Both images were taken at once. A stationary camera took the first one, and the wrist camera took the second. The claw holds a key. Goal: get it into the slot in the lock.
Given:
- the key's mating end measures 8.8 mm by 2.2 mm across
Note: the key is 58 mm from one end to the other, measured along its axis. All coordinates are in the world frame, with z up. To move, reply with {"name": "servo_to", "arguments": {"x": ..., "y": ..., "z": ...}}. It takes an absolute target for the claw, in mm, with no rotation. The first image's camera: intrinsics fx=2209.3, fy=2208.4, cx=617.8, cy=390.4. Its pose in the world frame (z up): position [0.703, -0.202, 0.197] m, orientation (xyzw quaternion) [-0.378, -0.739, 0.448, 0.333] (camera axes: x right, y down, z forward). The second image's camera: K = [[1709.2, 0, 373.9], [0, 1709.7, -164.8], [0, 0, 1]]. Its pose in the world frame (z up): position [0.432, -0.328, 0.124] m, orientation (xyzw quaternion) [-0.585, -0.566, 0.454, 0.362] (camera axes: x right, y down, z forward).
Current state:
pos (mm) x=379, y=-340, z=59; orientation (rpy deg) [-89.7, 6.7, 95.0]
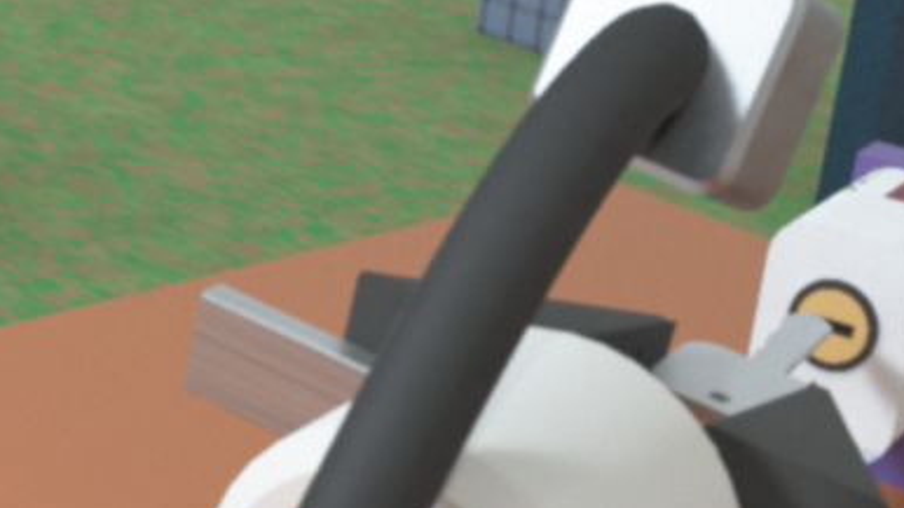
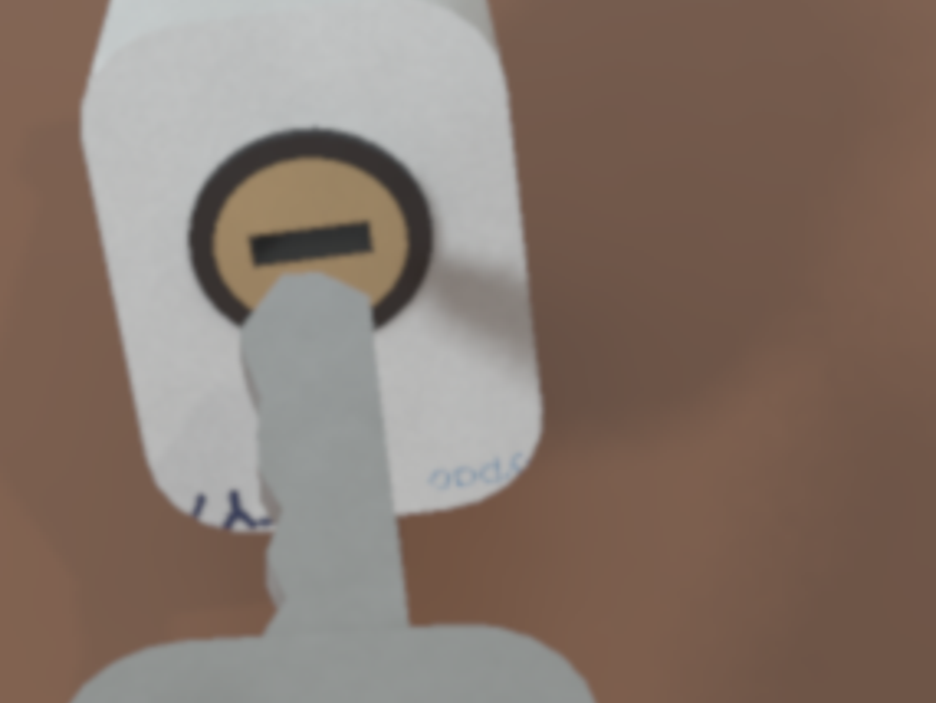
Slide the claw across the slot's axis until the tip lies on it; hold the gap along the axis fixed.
{"name": "servo_to", "arguments": {"x": 379, "y": -340, "z": 54}}

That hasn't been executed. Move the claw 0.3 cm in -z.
{"name": "servo_to", "arguments": {"x": 379, "y": -340, "z": 56}}
